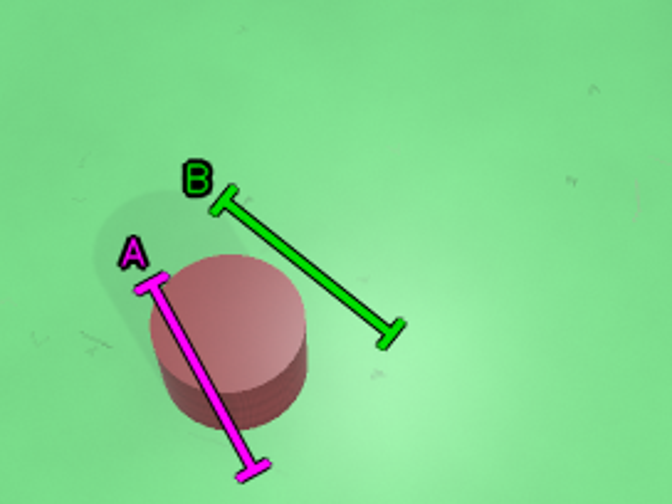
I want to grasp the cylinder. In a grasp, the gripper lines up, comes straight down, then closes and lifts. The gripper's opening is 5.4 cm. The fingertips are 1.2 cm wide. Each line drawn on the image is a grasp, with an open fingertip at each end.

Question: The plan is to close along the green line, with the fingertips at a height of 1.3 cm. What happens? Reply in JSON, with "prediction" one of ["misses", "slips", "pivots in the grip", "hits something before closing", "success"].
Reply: {"prediction": "misses"}
